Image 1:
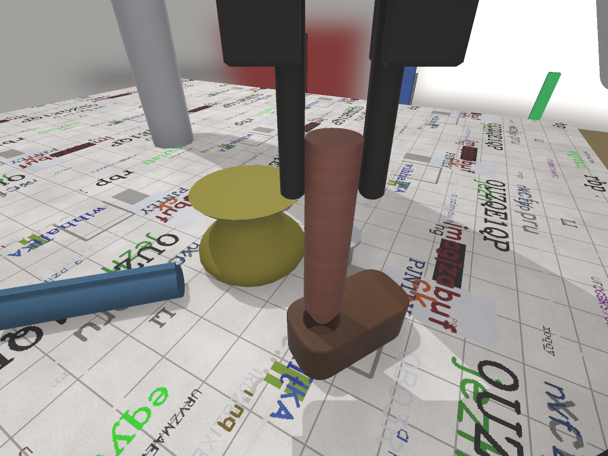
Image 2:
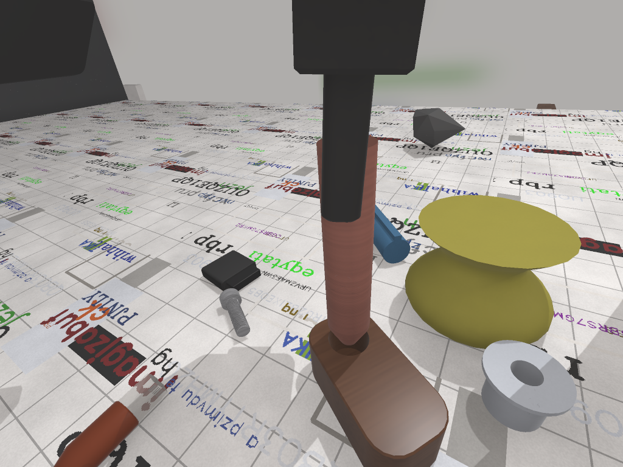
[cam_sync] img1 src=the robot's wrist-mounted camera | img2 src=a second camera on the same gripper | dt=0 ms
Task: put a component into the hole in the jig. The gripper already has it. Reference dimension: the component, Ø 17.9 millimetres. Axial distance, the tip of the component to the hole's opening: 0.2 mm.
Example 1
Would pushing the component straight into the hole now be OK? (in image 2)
Yes. It's lined up and straight, so guide it straight in.
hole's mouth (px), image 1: [321, 317]
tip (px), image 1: [322, 317]
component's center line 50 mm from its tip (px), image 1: [327, 235]
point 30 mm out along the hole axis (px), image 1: [324, 273]
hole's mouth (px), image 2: [348, 337]
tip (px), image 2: [348, 338]
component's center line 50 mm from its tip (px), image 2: [347, 246]
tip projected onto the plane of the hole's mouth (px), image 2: [348, 338]
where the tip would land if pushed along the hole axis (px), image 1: [322, 317]
